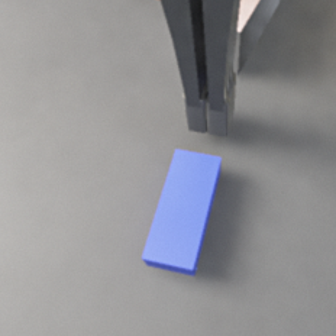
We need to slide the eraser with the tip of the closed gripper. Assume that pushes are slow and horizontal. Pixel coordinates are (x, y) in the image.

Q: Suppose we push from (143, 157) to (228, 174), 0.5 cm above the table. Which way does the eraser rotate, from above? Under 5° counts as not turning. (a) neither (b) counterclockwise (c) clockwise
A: c
